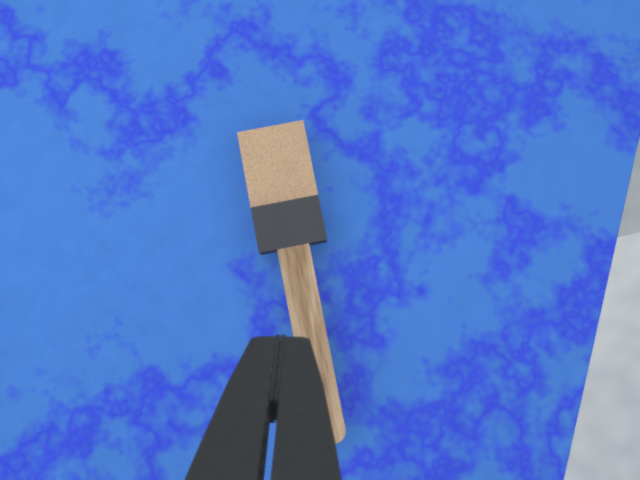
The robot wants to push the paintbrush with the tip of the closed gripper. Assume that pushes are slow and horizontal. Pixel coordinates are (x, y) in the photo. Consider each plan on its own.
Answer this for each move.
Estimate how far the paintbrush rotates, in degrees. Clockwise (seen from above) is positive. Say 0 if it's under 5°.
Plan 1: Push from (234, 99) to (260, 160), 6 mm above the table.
0
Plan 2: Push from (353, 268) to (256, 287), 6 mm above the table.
31
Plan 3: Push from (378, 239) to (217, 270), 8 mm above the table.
32
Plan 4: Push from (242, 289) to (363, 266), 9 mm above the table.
-36
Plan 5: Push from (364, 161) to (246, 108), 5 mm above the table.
-19
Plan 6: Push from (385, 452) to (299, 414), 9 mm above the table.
13
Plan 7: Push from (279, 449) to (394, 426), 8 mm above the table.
-15
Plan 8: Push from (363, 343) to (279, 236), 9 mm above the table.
18
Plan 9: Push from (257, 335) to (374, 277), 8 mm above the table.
-38
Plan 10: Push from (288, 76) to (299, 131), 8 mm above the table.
0
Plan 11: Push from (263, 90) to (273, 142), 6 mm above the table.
0
